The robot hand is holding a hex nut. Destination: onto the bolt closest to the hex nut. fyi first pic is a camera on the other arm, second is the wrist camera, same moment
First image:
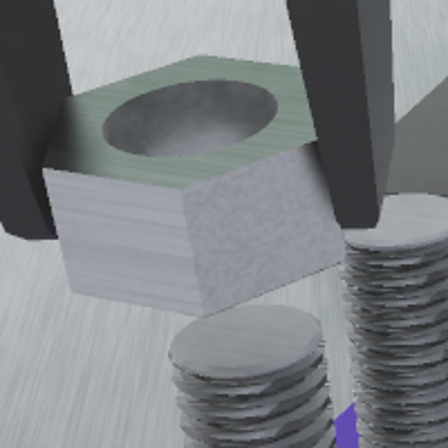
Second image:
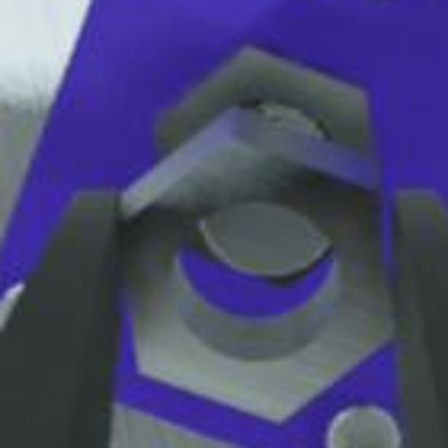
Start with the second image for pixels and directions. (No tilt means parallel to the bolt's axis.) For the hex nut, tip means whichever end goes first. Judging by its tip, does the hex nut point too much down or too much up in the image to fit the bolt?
up

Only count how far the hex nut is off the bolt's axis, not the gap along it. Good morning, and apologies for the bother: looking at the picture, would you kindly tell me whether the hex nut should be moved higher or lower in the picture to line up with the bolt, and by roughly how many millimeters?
Higher, by 1.5 mm

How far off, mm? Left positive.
1.0 mm
